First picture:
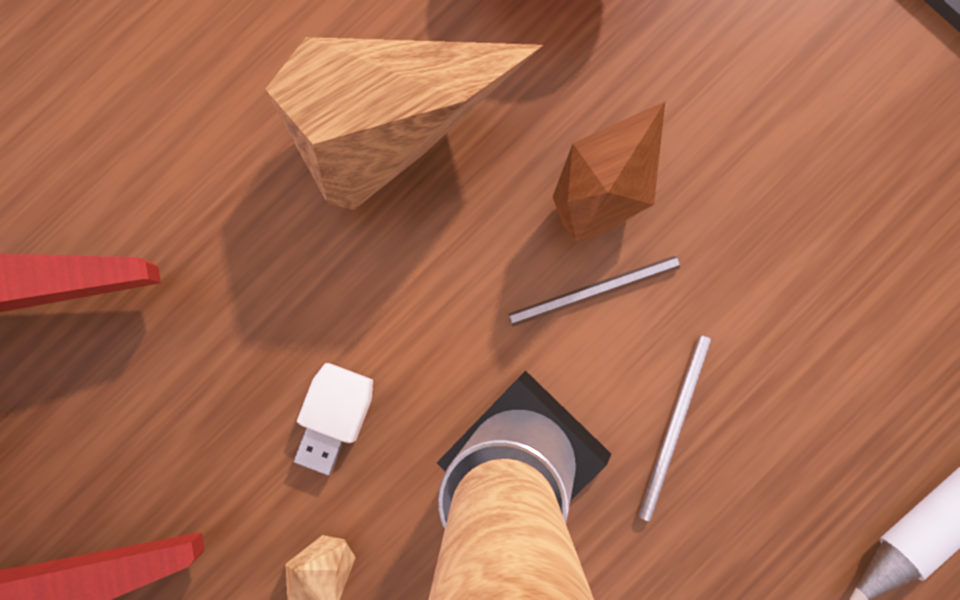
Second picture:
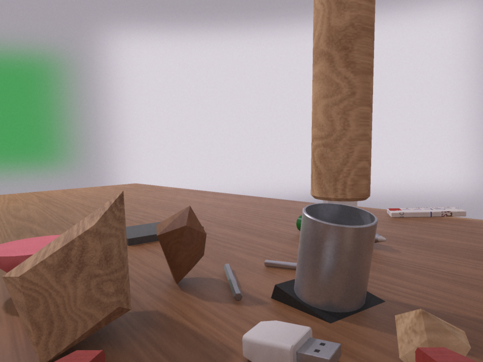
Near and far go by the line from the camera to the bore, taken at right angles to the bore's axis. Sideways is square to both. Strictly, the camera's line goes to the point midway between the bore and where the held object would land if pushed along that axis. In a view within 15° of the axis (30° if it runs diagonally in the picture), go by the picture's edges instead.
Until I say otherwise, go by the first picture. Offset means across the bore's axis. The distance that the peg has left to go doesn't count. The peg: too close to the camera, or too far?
Too close

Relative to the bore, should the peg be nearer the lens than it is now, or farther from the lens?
Farther

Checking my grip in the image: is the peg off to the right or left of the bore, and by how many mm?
Right, 1.2 mm

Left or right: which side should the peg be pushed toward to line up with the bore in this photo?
left

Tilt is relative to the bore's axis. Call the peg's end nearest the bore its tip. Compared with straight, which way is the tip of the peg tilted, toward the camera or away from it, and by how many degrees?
Away from the camera, 9°

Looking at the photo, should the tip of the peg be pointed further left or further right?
It should be pointed further right.

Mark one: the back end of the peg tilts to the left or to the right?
right

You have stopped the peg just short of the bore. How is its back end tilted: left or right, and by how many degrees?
Right, 6°
